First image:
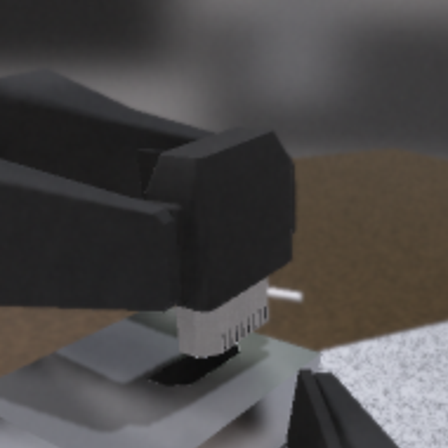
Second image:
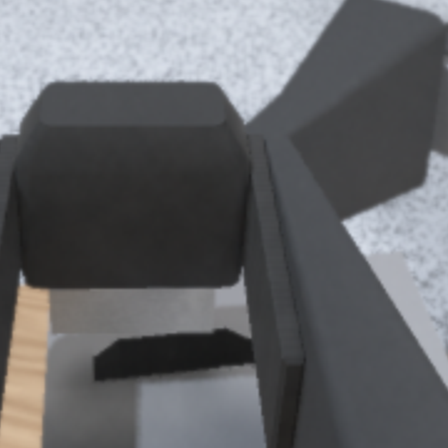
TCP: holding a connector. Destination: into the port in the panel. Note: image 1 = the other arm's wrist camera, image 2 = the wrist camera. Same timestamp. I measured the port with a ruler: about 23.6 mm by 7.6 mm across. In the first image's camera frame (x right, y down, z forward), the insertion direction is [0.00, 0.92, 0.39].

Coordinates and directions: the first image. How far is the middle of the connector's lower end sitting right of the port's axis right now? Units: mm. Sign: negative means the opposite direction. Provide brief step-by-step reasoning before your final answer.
Leading end at (230, 333), port at (200, 362)
Gap along the axis ≈ 5.2 mm
Pushed straight in, it lands at (229, 356)
Its miss has a component of 28.4 px right
Scale that way ≈ 5.01 px/mm
Offset = 28.4 / 5.01 = 5.7 mm
Answer: 5.7
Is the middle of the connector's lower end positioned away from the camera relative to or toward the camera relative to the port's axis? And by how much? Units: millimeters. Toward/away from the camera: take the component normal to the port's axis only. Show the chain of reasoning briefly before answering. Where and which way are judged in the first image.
The first image: leading end at (230, 333), port at (200, 362)
The second image: leading end at (132, 315), port at (174, 352)
Let g be the gap along the axis, d the offset away from the first image's camera, and s the offset to the right in the first image
s ≈ 5.7 mm
In the first image it looks 6.0 mm out along the axis: 0.89 g + 0.46 d - 0.01 s = 6.0
In the second image it looks -5.6 mm across the axis (right is positive): -0.84 d - 0.55 s = -5.6
Solving: g = 5.3 mm, d = 2.9 mm
Answer: 2.9 mm away
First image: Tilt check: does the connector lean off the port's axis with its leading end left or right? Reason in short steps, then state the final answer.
Leading end at (230, 333)
30 mm back along its center line: (221, 186)
If it were straight, that would be at (238, 184)
The difference has a component of 16.9 px left
At about 5.52 px/mm, that's 16.9 / 5.52 = 3.1 mm
Its top leans asin(3.1 / 30) = 6° that way, so its leading end points right
Answer: Right
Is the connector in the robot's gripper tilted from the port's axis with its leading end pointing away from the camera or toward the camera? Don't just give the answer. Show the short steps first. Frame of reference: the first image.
If it were straight, the connector would be seen about 65° from end-on
It's seen about 63° from end-on
Its top leans 65 - 63 = 2° toward the camera, so its leading end points away from the camera
Answer: Away
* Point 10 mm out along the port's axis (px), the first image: (202, 316)
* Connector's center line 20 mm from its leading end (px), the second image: (132, 212)
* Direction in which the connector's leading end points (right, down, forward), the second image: [-0.03, 0.85, 0.52]
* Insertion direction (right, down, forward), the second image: [0.07, 0.88, 0.47]
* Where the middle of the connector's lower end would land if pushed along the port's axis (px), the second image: (135, 341)
